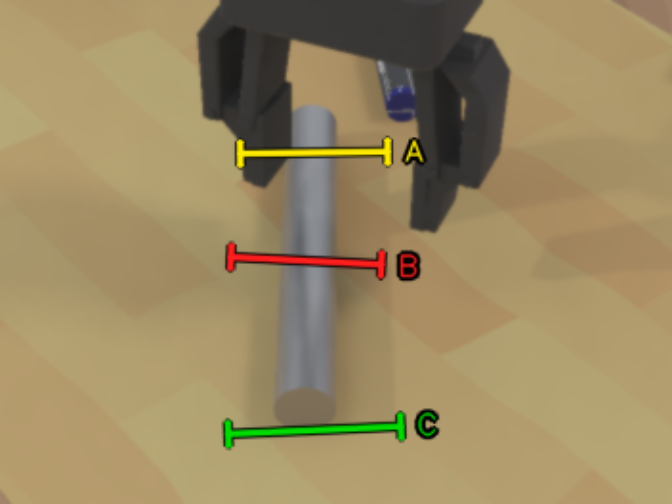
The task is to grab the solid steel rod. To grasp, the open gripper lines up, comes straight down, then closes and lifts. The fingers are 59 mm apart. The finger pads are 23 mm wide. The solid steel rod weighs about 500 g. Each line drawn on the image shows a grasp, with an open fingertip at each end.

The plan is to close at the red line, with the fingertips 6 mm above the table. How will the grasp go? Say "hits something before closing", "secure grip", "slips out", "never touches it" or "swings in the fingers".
secure grip
